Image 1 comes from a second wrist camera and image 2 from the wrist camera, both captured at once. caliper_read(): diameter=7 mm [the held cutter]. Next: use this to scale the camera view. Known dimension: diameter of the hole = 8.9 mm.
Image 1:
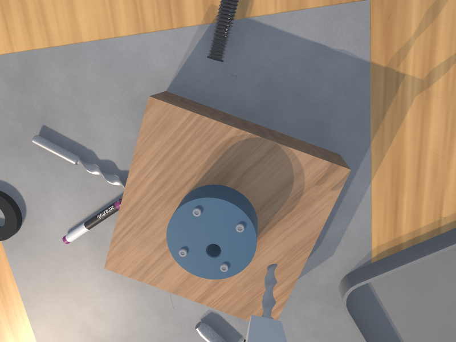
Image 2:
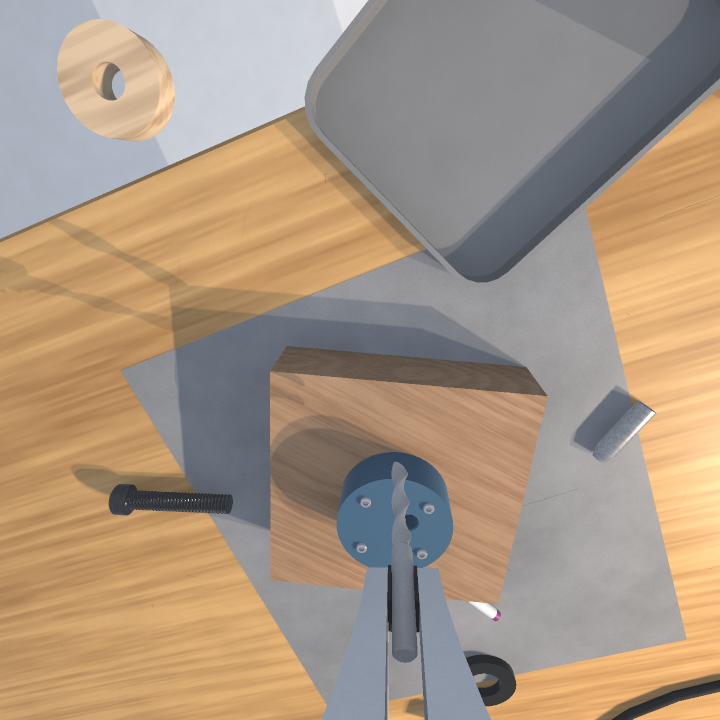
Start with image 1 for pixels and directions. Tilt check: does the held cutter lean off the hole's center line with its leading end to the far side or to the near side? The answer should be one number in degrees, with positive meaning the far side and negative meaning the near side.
0

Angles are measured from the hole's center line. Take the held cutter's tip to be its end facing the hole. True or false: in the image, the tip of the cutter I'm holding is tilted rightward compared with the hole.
True

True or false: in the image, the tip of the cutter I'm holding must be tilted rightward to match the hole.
False
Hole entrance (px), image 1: (213, 250)
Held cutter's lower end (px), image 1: (272, 266)
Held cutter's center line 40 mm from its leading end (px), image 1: (268, 312)
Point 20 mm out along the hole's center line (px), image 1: (208, 269)
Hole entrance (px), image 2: (408, 522)
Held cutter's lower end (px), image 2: (399, 466)
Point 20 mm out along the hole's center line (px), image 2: (409, 554)
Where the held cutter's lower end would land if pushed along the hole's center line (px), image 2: (399, 457)
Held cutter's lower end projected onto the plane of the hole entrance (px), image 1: (272, 260)

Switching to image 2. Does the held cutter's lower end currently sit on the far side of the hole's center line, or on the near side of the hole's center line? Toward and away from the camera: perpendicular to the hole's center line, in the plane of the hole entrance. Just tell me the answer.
Near side

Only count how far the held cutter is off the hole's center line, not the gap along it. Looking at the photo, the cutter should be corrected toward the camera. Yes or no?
No
